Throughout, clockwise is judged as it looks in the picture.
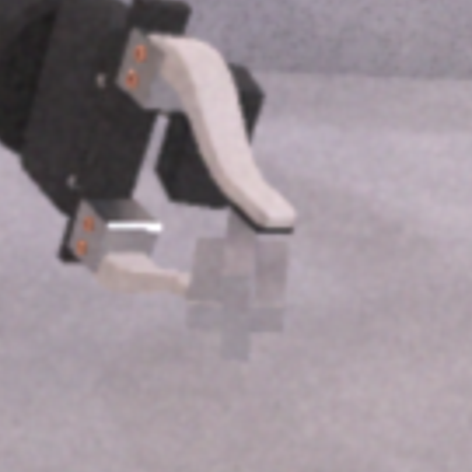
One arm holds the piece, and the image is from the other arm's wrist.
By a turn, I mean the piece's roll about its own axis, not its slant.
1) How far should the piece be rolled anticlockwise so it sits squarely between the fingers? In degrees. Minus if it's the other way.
-18
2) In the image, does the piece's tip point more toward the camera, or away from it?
toward
